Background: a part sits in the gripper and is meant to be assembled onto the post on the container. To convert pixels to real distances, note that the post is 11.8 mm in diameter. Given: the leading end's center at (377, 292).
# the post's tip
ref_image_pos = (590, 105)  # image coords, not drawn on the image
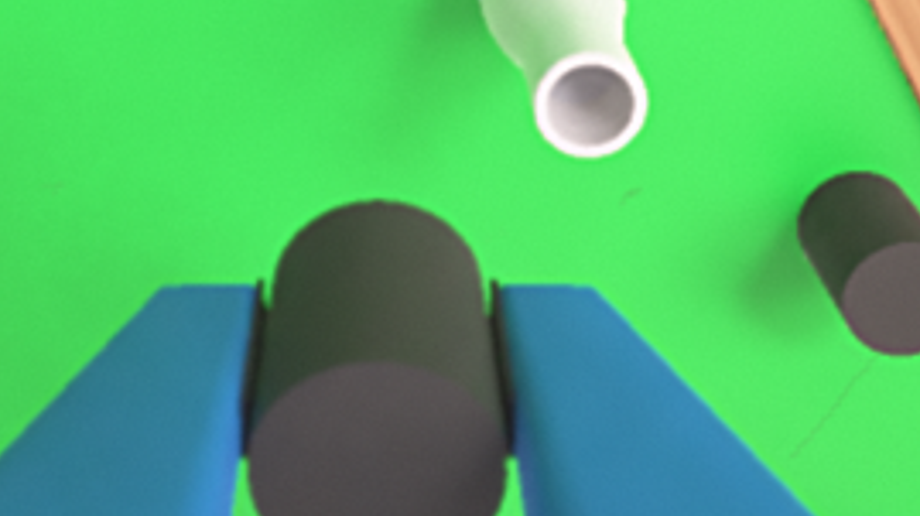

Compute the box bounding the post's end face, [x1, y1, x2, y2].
[534, 53, 646, 156]

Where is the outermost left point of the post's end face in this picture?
(535, 114)

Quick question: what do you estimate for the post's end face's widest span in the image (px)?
112 px

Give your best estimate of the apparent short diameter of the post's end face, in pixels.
102 px

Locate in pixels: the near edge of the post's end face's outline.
(583, 54)

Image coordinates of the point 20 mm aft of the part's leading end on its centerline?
(377, 452)

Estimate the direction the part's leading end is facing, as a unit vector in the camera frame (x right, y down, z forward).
[0.00, -0.29, 0.96]

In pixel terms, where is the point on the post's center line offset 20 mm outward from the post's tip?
(621, 193)

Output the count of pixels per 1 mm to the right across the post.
9.5

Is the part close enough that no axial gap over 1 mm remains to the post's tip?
no

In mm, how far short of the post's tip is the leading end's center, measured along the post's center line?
32 mm

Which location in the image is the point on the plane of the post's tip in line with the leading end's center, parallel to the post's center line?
(380, 132)

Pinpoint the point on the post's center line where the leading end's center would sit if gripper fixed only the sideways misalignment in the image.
(645, 260)

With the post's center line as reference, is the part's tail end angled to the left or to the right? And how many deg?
0 degrees

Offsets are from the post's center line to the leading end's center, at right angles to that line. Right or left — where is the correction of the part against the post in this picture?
Right

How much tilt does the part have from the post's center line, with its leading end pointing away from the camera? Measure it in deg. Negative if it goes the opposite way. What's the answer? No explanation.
-2

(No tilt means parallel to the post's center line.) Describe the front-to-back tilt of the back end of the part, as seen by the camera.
Leaning away from the camera

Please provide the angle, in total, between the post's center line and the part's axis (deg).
2 degrees
